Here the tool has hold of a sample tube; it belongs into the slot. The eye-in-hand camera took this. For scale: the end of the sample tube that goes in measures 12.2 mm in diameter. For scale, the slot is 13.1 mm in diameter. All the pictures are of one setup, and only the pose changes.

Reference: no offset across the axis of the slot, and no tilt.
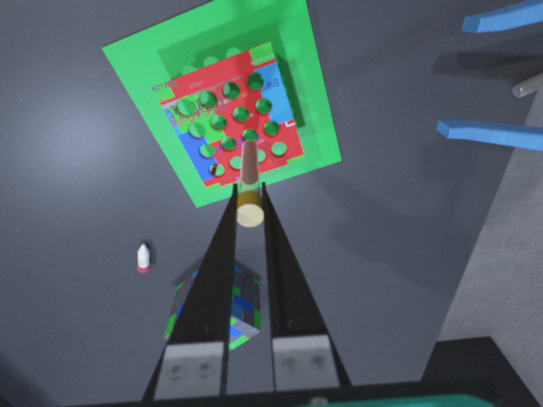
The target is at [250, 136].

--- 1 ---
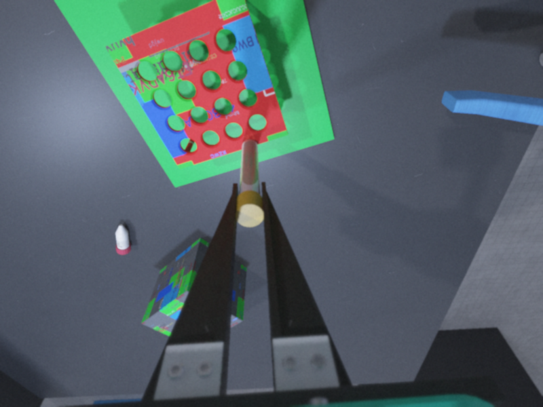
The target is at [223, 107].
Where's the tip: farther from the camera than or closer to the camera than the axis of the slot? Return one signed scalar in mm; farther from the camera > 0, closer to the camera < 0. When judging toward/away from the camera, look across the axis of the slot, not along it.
23.6
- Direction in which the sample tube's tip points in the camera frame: [-0.06, -0.56, 0.83]

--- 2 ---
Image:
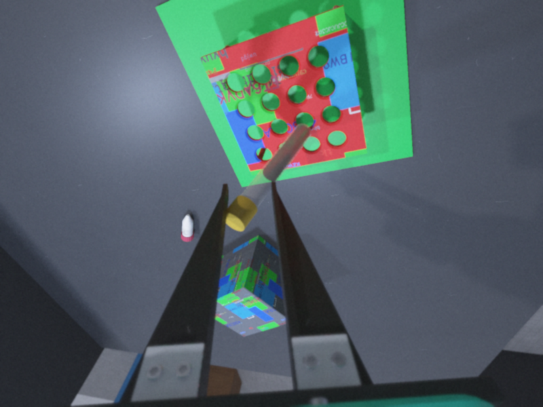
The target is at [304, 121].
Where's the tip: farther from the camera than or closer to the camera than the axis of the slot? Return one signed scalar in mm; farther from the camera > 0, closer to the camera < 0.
4.7
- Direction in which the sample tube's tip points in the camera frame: [0.49, -0.69, 0.54]

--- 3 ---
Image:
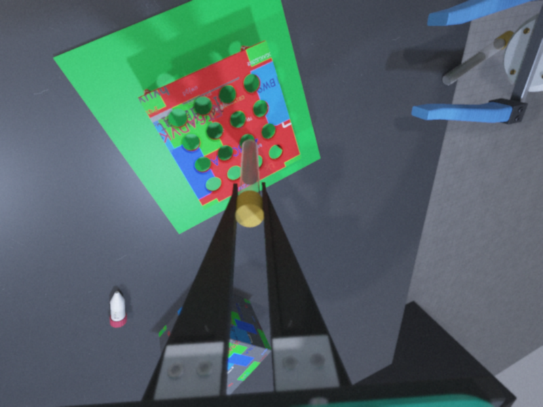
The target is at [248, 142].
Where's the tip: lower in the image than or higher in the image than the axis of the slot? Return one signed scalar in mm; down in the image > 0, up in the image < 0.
1.7
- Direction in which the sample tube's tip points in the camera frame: [-0.06, -0.56, 0.83]

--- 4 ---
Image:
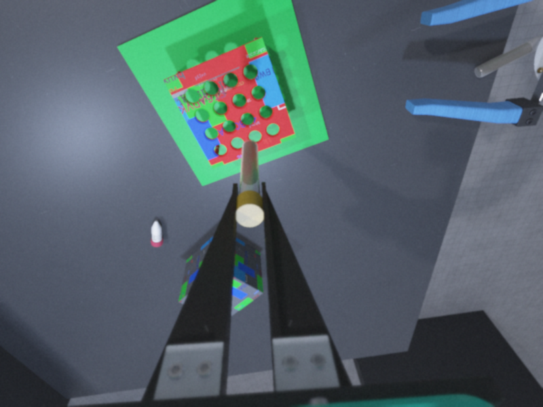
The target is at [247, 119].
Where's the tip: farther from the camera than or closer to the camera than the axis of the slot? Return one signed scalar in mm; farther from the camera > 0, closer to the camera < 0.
-3.9
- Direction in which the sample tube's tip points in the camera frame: [-0.06, -0.56, 0.83]

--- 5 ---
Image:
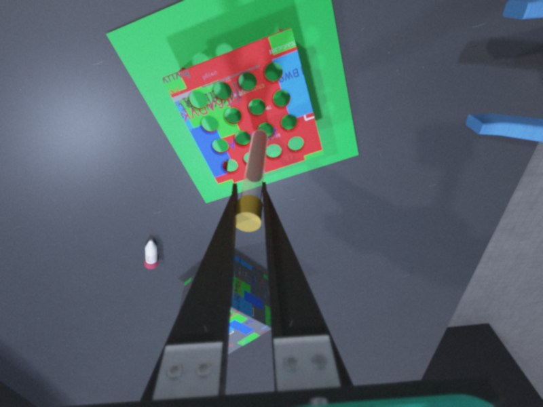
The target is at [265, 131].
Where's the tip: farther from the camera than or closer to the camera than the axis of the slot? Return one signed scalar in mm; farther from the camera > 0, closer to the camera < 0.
-0.5
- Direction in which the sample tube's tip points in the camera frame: [0.05, -0.67, 0.74]

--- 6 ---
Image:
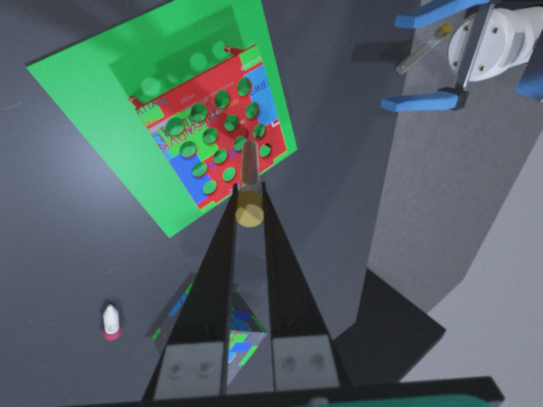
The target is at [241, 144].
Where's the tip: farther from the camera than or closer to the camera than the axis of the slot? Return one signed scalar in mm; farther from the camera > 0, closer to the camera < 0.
0.1
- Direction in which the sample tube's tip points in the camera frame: [-0.06, -0.56, 0.83]

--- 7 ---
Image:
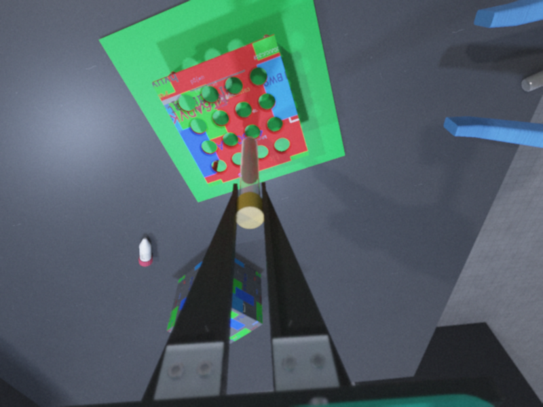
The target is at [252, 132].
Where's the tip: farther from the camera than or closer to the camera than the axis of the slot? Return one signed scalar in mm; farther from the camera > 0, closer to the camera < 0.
1.2
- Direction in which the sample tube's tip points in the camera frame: [-0.06, -0.59, 0.80]
